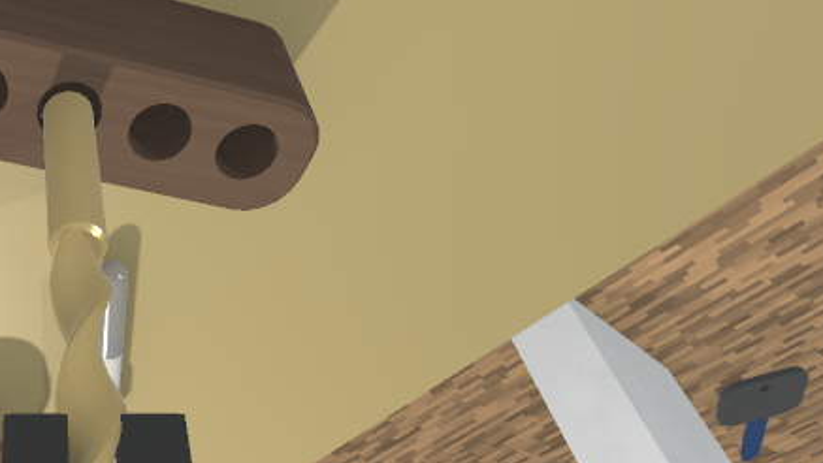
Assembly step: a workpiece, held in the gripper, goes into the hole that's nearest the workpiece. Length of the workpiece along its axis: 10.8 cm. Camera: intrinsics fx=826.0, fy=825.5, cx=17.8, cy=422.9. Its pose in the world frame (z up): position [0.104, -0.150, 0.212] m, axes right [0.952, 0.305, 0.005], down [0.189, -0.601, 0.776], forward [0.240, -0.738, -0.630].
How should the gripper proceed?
It's lined up and straight, so slide it straight in.
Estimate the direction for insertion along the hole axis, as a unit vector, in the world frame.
[0.00, 0.00, -1.00]
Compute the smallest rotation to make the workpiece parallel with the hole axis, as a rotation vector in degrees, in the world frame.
[0, 0, 0]
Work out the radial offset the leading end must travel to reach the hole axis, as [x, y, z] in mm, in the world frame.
[0.5, 0.0, 0.0]
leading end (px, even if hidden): (67,112)
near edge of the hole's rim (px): (67,81)
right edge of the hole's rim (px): (102,108)
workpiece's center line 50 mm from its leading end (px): (78,254)
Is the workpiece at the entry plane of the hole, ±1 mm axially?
yes
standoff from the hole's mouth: 0.1 mm
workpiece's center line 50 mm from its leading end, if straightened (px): (78,254)
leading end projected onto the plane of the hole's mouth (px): (67,111)
